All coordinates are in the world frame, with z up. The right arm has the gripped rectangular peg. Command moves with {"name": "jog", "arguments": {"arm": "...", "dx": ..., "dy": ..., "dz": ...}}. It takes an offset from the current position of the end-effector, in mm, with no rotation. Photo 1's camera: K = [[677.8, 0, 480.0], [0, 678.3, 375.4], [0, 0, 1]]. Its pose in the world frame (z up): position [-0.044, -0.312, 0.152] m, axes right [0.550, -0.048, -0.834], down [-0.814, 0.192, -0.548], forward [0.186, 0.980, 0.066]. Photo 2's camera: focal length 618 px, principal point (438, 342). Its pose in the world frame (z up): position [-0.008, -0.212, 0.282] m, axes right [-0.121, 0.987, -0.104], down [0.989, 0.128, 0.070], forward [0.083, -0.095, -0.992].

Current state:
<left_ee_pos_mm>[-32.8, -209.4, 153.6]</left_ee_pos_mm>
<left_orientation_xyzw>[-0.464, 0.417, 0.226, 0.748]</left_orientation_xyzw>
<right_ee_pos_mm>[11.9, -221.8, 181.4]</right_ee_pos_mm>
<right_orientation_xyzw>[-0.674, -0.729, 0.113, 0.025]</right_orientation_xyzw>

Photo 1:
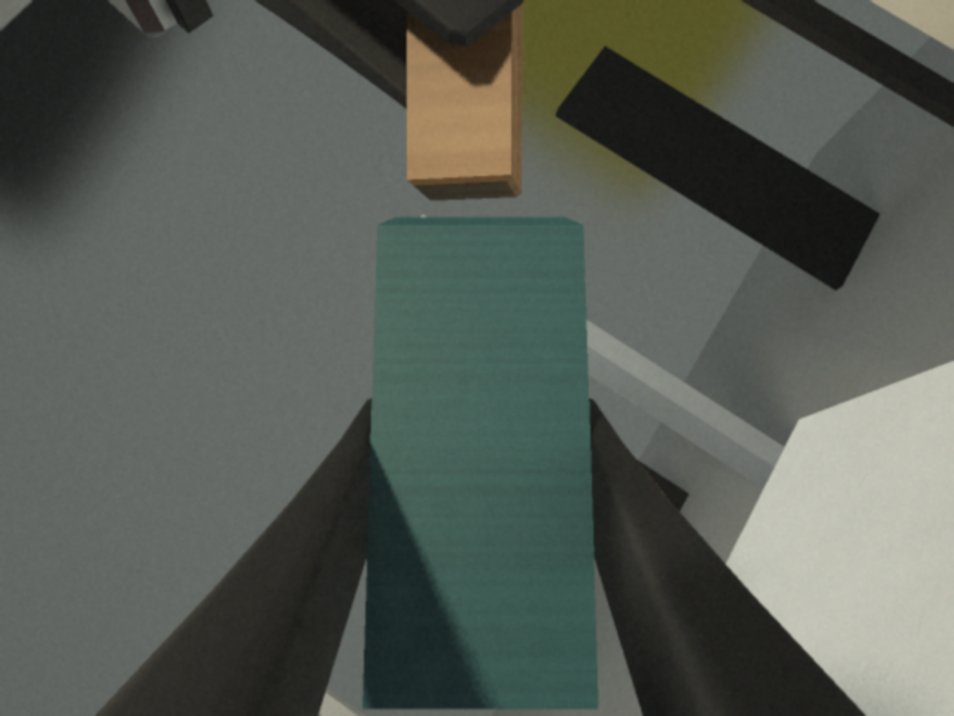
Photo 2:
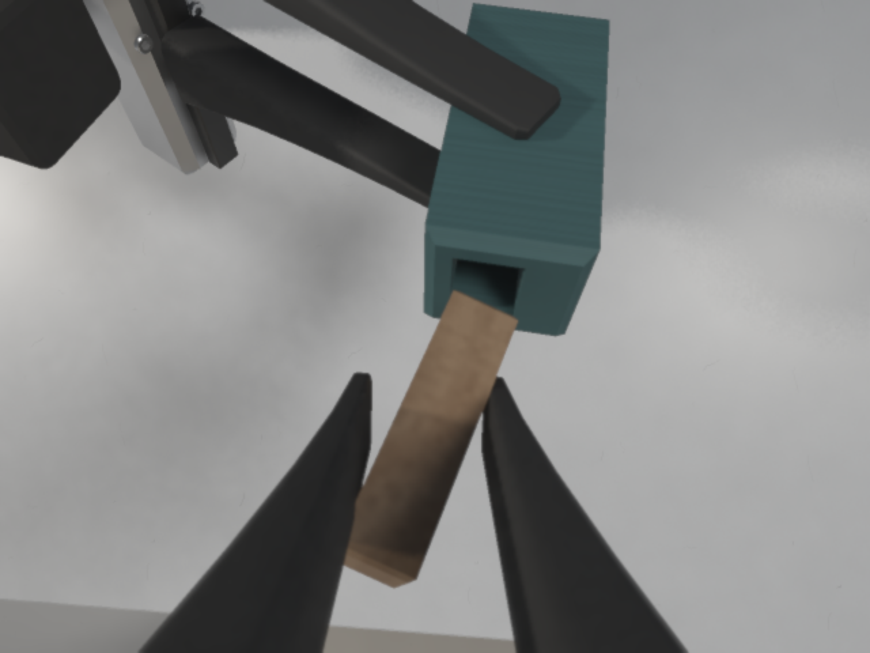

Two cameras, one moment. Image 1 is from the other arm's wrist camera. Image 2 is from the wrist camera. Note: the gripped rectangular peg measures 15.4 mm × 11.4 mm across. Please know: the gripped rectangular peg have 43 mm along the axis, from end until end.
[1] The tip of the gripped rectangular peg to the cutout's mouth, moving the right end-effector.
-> {"name": "jog", "arguments": {"arm": "right", "dx": -5.7, "dy": 0.7, "dz": -5.6}}

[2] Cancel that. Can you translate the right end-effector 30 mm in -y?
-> {"name": "jog", "arguments": {"arm": "right", "dx": 0.0, "dy": -30.0, "dz": 0.0}}
